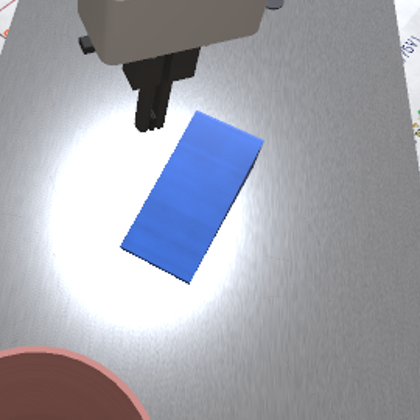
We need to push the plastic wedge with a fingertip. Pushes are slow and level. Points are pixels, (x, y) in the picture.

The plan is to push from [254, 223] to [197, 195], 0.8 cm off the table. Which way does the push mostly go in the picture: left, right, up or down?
left

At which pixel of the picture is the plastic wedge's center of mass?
[201, 181]

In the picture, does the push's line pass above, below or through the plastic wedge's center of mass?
Below it

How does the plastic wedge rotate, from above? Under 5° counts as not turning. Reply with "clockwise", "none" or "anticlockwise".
clockwise
